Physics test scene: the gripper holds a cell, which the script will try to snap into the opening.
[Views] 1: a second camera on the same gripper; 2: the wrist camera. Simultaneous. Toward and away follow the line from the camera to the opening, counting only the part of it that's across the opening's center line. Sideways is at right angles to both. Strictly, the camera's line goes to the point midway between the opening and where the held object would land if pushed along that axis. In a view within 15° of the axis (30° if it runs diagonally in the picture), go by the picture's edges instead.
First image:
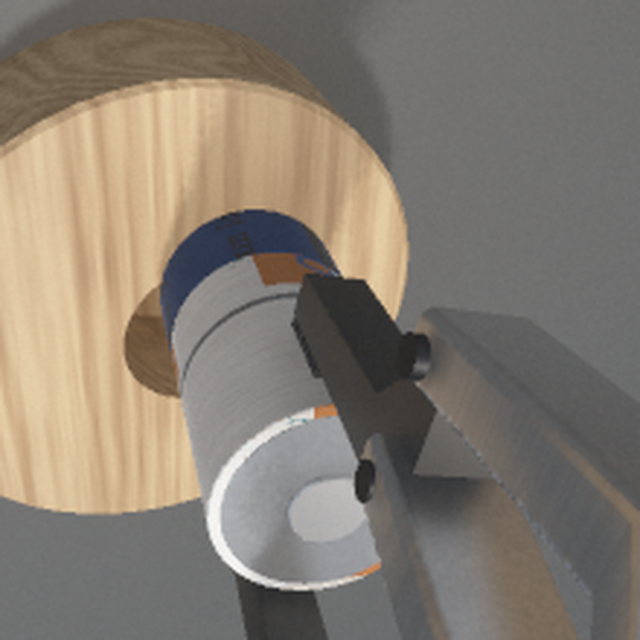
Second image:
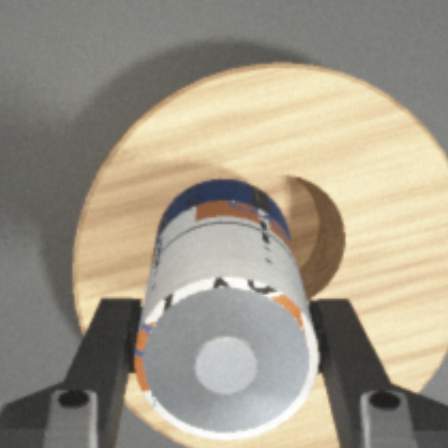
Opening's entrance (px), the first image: x=207, y=332
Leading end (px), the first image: x=248, y=290
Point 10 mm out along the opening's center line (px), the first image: x=223, y=364
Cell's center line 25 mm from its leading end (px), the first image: x=275, y=363
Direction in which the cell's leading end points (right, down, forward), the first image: [-0.02, -0.52, 0.85]
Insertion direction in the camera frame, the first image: [-0.20, -0.63, 0.75]
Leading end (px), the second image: x=223, y=243
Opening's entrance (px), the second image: x=280, y=242
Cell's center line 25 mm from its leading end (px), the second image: x=224, y=283
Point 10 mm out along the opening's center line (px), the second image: x=288, y=249
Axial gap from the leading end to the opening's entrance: 8 mm
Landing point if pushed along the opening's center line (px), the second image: x=219, y=238
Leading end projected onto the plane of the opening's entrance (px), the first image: x=233, y=266

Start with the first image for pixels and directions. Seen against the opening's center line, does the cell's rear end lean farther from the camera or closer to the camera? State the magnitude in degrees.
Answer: 12 degrees closer

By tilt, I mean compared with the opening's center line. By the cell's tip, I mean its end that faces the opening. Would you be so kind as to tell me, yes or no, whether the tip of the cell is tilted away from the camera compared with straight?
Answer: Yes

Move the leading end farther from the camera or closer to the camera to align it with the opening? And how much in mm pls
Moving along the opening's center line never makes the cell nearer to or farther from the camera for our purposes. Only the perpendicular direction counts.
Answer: 12 mm farther

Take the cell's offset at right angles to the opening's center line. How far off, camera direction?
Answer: 12 mm too close to the camera.

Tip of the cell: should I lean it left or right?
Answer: Left.

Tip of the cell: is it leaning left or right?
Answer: Right.

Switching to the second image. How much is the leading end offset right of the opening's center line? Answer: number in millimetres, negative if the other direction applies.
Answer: -16
